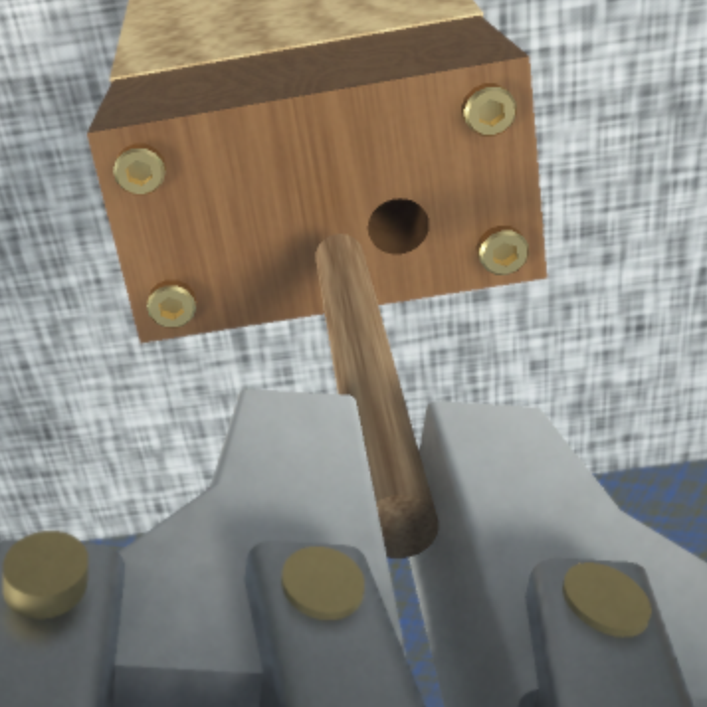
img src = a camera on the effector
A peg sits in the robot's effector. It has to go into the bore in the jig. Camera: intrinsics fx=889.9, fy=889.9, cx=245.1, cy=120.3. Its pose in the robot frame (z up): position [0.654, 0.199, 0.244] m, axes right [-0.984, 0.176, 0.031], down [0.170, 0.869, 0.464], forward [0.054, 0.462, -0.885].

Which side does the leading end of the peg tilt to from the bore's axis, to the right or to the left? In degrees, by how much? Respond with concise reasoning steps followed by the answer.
Leading end at [339, 255]
30 mm back along its center line: [374, 412]
If it were straight, that would be at [375, 416]
The difference has a component of 0.2 px to the right
At about 11.47 px/mm, that's 0.2 / 11.47 = 0.0 mm
Its back end leans asin(0.0 / 30) = 0° that way
So: 0°

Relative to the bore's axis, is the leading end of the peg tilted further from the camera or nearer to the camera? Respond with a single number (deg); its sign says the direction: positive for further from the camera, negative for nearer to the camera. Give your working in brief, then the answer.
Leading end at [339, 255]
30 mm back along its center line: [374, 412]
If it were straight, that would be at [375, 416]
The difference has a component of 4.7 px nearer to the camera
At about 9.62 px/mm, that's 4.7 / 9.62 = 0.5 mm
Its back end leans asin(0.5 / 30) = 1° that way, so its leading end points further from the camera
So: 1

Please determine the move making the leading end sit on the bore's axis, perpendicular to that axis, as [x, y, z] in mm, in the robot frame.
[-8.1, 0.8, 0.1]

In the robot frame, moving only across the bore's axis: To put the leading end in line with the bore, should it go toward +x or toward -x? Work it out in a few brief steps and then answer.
Move to the right ≈ 7.9 mm, along [-0.99, -0.13, -0.02]
Move further from the camera ≈ 1.9 mm, along [-0.13, 0.98, 0.15]
x: 7.9 × -0.99 + 1.9 × -0.13 = -8.1 mm
So: -x

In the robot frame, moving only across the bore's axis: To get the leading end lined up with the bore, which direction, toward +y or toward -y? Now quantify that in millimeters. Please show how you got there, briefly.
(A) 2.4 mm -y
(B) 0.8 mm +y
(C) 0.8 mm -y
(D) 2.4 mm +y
Move to the right ≈ 7.9 mm, along [-0.99, -0.13, -0.02]
Move further from the camera ≈ 1.9 mm, along [-0.13, 0.98, 0.15]
y: 7.9 × -0.13 + 1.9 × 0.98 = 0.8 mm
So: B

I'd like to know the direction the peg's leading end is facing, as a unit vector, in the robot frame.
[0.00, 0.17, -0.99]
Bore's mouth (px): [398, 226]
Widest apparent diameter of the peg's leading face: 48 px
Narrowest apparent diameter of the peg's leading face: 43 px
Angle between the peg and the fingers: 0°
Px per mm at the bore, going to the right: 8.0
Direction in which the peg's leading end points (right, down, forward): [0.00, -0.31, 0.95]
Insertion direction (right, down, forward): [0.00, -0.32, 0.95]
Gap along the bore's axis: 6.7 mm
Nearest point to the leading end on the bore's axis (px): [407, 251]
